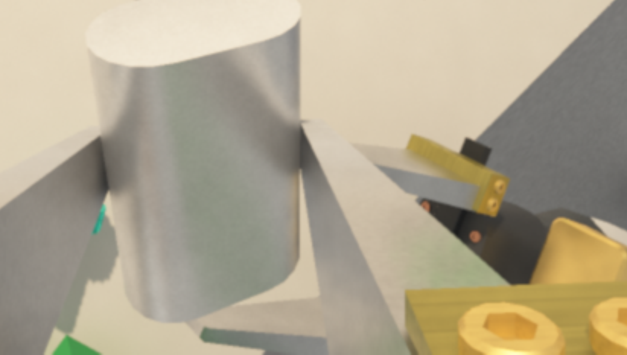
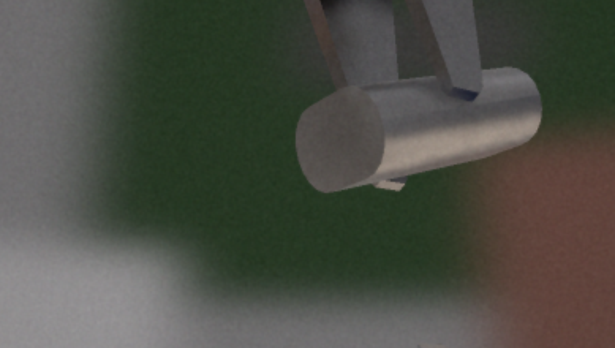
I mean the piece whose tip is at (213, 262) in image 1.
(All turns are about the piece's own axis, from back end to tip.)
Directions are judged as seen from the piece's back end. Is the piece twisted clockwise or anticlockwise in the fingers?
anticlockwise

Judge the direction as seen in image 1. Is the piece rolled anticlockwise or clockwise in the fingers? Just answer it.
anticlockwise

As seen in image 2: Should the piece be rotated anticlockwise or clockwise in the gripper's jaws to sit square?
anticlockwise

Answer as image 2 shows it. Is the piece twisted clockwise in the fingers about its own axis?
yes

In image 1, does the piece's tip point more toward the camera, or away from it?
away
